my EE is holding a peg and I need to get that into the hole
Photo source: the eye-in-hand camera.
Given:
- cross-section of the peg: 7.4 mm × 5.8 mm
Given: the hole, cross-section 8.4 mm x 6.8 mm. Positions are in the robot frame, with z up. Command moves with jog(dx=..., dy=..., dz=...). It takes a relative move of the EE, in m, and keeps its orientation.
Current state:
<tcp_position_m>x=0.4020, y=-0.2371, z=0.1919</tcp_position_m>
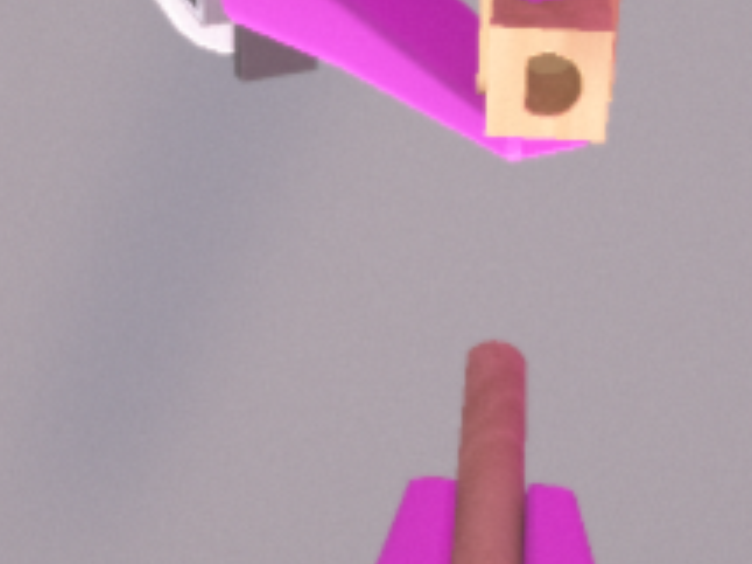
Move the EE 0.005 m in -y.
jog(dx=0.0000, dy=-0.0050, dz=0.0000)
